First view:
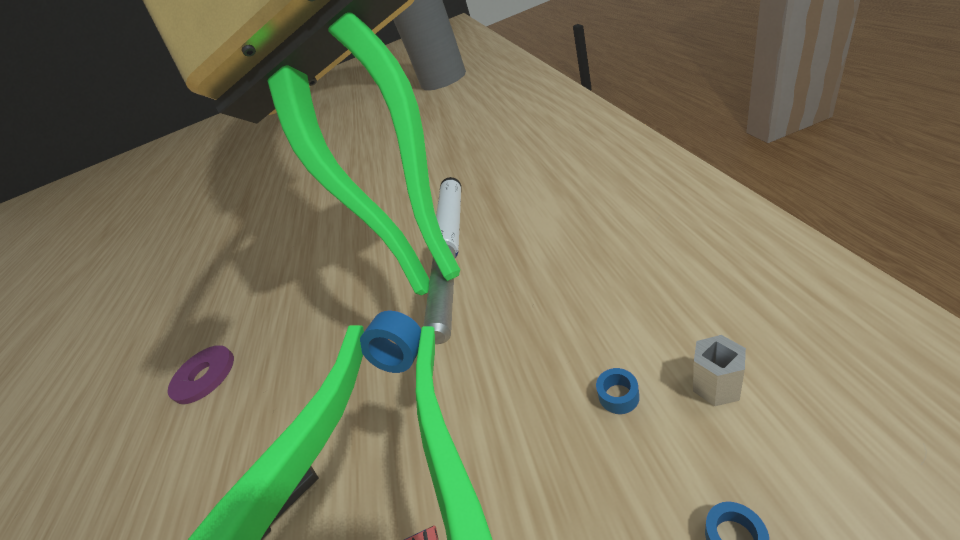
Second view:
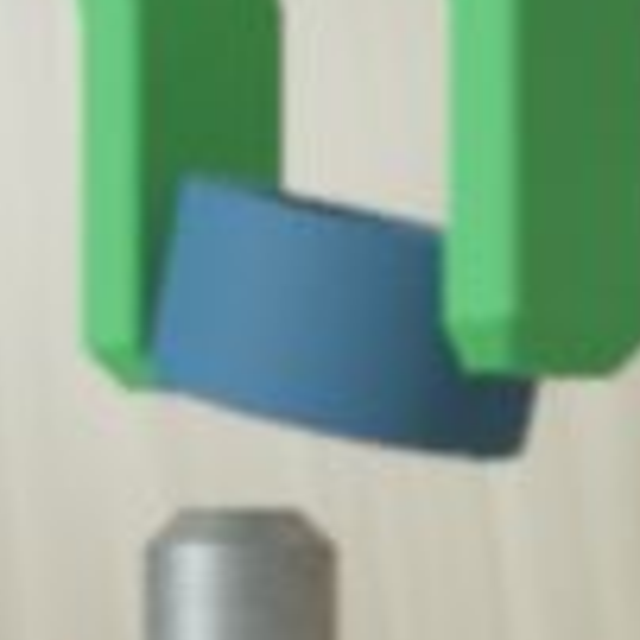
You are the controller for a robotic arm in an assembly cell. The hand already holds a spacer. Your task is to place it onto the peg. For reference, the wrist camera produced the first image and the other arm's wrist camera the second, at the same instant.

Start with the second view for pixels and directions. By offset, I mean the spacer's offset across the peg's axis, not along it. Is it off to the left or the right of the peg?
right
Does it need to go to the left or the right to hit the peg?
left
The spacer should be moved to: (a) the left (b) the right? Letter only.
a
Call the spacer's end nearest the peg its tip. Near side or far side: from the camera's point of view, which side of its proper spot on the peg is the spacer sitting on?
Near side
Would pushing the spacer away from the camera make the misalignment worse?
No
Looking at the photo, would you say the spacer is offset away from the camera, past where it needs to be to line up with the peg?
No
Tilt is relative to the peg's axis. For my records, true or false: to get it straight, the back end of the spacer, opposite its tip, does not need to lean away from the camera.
False
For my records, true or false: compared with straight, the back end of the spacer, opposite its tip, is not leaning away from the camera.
True
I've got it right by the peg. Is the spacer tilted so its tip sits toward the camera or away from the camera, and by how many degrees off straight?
Tip away from the camera, 11°
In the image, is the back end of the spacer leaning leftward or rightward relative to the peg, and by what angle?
Rightward, 12°
